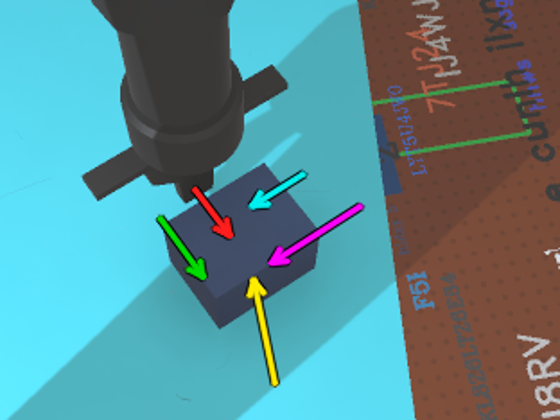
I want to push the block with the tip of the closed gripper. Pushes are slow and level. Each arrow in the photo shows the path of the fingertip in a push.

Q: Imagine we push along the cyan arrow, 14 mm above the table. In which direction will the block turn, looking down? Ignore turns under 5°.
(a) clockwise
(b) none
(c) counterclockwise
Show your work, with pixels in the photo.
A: The push goes from [303, 174] to [252, 205].
In the photo, it goes mostly left.
The center of mass is at [241, 247]. Projected to the push's height, it's at [241, 253].
The push's line passes above the center of mass.
Pushing left, above the center of mass, turns it counterclockwise.
Answer: c
